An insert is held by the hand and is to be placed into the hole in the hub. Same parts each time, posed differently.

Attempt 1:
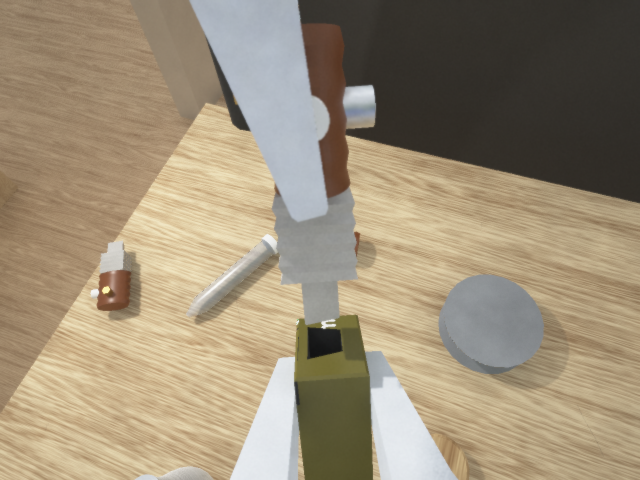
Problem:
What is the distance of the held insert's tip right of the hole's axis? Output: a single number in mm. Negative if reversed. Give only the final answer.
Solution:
0

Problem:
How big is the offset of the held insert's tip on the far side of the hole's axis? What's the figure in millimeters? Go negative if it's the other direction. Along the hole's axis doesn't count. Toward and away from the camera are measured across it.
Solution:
0

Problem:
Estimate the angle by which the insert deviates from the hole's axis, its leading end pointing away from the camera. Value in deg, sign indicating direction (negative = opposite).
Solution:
0
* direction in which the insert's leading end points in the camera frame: [0.07, 0.93, 0.36]

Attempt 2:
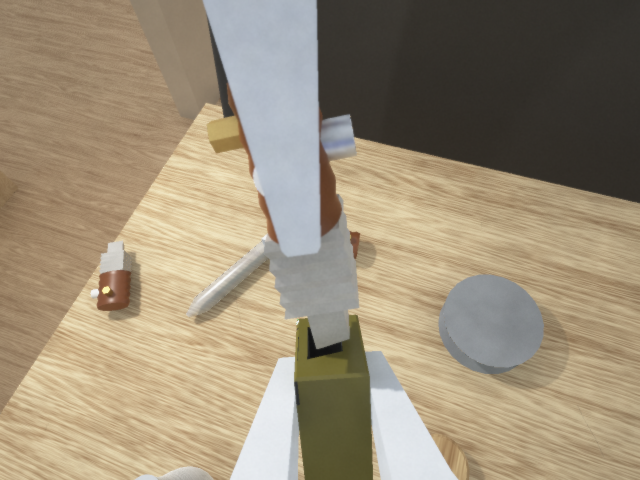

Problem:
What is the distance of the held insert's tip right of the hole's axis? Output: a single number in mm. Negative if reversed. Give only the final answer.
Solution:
+3

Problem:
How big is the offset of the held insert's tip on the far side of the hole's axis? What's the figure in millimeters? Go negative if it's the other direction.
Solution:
0

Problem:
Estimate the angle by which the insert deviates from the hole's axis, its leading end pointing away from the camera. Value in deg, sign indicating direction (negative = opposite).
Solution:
+5
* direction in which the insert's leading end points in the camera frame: [0.21, 0.87, 0.44]

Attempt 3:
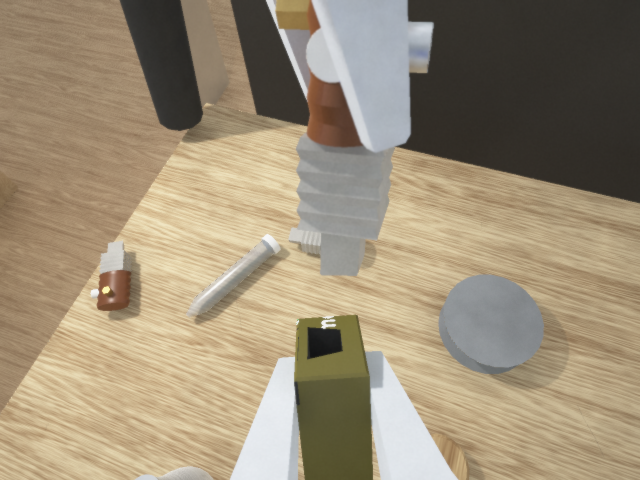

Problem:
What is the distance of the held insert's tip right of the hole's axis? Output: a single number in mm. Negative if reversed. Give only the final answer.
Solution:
+8

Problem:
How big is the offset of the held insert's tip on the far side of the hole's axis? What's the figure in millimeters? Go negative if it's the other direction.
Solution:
0

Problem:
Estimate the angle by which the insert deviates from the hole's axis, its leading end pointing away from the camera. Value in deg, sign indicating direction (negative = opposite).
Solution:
+7
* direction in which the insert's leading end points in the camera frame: [-0.02, 0.88, 0.48]

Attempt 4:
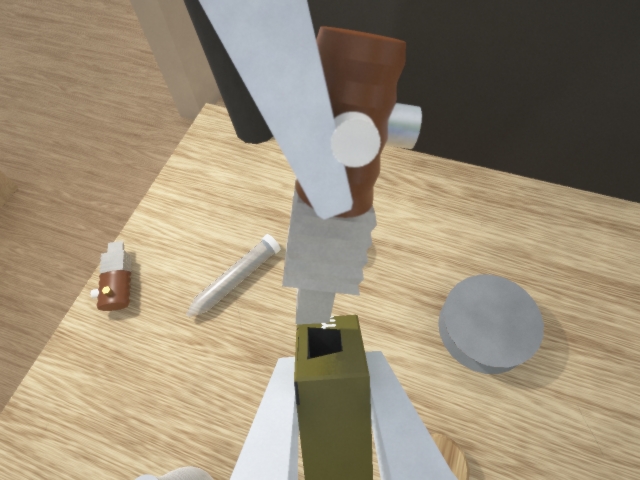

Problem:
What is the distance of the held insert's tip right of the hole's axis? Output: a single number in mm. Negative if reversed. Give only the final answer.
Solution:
-3

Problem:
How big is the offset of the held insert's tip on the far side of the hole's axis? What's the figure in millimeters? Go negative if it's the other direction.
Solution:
0

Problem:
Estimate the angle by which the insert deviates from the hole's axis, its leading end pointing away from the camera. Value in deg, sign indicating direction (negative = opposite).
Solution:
+7
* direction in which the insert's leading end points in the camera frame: [-0.15, 0.87, 0.46]
